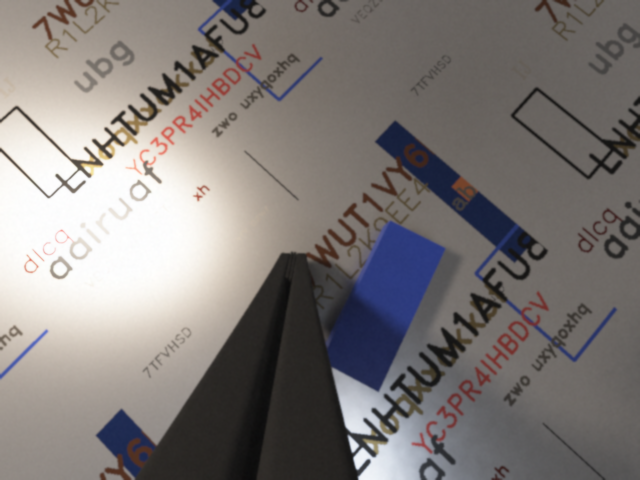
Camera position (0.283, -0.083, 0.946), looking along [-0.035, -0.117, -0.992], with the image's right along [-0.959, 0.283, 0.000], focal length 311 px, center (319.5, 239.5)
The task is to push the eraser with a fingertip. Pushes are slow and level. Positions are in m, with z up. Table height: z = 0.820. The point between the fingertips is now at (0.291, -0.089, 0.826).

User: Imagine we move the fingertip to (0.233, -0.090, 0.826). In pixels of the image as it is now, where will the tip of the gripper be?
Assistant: (437, 225)

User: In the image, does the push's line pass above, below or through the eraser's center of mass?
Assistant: Above it

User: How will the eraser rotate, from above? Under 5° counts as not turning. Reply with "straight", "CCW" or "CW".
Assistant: CW
